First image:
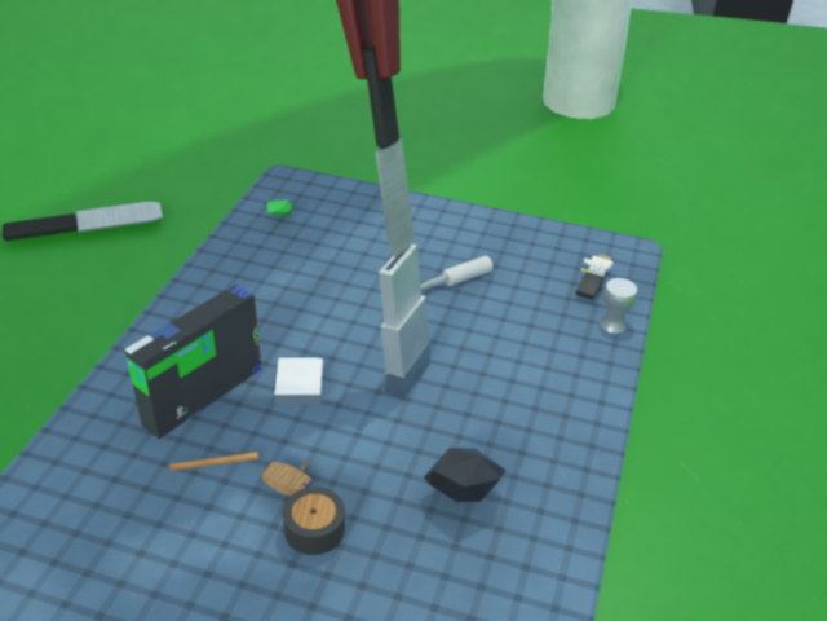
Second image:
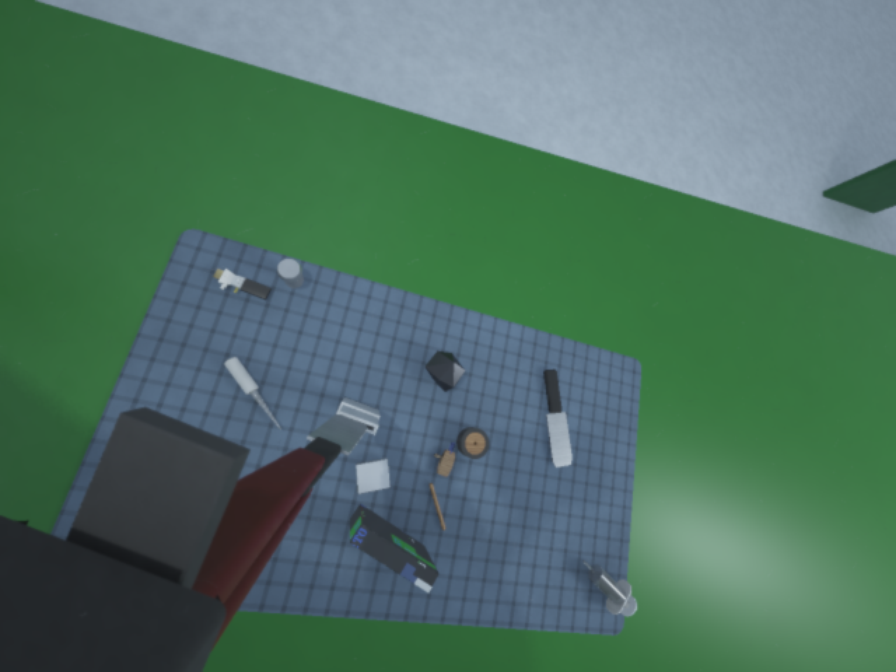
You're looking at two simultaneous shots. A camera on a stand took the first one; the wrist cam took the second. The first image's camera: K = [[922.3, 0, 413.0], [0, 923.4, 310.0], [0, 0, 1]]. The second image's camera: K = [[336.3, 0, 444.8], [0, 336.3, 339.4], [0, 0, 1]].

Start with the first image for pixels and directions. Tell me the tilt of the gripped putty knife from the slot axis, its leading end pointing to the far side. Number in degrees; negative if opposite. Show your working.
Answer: If it were straight, the gripped putty knife would be seen about 58° from end-on
It's seen about 69° from end-on
Its rear end leans 69 - 58 = 11° to the far side, so its leading end points to the near side
Final answer: -11

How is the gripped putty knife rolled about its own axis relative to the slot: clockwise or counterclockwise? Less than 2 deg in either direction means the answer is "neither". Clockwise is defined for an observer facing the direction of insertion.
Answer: neither

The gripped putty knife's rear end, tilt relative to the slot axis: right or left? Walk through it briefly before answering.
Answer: Leading end at (403, 250)
50 mm back along its center line: (392, 170)
If it were straight, that would be at (396, 176)
The difference has a component of 3.3 px left
At about 1.74 px/mm, that's 3.3 / 1.74 = 1.9 mm
Its rear end leans asin(1.9 / 50) = 2° that way, so its leading end points right
Final answer: left

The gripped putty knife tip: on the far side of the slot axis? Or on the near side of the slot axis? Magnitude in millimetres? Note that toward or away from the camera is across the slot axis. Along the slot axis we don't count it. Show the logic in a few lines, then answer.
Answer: Leading end at (403, 250), slot at (398, 257)
Gap along the axis ≈ 3.2 mm
Pushed straight in, it lands at (403, 254)
Its miss has a component of 2.4 px to the far side
Scale that way ≈ 0.9 px/mm
Offset = 2.4 / 0.9 = 2.7 mm
Final answer: 2.7 mm to the far side

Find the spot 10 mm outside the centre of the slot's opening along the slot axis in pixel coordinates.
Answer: (396, 243)

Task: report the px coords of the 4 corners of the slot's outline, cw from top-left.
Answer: (406, 245), (411, 246), (389, 271), (384, 270)

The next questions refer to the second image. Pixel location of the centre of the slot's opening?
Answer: (357, 423)

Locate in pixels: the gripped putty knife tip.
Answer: (353, 420)

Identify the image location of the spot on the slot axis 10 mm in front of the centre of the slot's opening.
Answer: (357, 425)

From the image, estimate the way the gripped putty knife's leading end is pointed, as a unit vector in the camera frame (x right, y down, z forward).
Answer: [-0.03, -0.01, 1.00]

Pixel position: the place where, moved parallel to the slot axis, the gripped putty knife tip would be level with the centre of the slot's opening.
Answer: (353, 419)

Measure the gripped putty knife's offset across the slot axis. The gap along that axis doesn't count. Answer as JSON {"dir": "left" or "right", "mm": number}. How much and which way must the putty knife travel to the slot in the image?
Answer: {"dir": "right", "mm": 3.1}

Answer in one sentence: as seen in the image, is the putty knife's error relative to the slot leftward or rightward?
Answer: Its error is leftward.

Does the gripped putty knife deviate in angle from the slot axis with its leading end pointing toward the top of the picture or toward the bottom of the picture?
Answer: up
